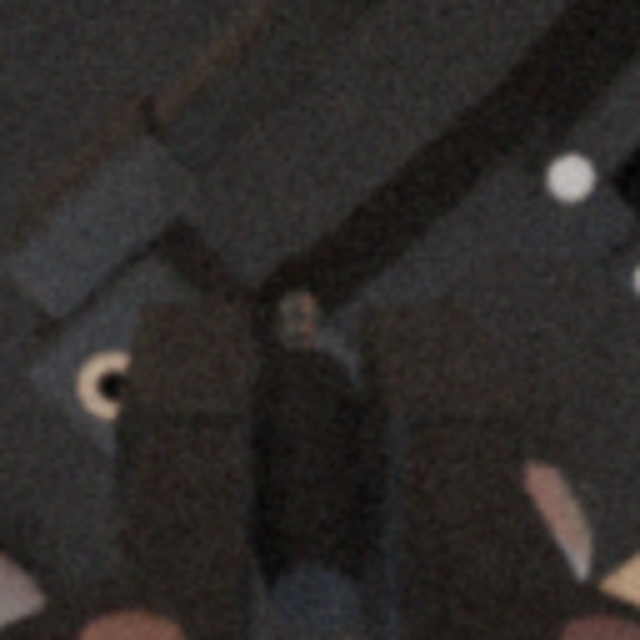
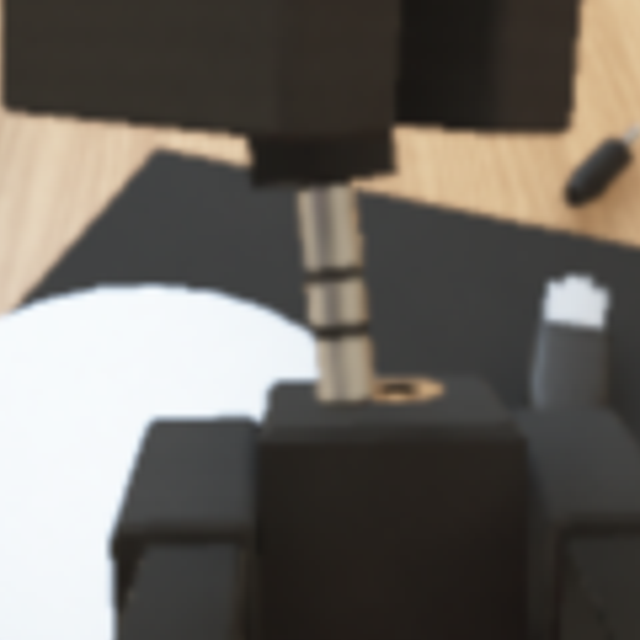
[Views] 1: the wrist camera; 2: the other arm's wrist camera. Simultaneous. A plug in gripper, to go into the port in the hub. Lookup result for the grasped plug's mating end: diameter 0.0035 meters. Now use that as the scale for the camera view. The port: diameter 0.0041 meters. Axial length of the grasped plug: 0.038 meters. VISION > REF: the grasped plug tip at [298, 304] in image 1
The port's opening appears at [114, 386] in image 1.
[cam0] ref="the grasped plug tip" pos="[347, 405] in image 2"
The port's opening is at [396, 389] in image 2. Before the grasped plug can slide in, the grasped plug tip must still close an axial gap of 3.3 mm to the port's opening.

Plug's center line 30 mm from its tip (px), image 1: [309, 517]
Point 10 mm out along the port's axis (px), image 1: [104, 437]
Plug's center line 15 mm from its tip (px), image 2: [323, 165]
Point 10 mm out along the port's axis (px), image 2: [395, 264]
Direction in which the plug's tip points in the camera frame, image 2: [0.10, 0.99, 0.01]
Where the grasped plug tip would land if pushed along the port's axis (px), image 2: [348, 457]
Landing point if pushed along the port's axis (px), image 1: [296, 290]

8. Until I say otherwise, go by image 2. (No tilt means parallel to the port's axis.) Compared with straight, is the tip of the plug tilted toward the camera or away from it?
The tip is tilted 5° toward the camera.

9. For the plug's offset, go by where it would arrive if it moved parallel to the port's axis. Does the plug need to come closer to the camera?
No.

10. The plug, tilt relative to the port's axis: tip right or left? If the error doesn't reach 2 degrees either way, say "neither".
Right

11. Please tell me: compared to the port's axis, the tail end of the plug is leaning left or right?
Left
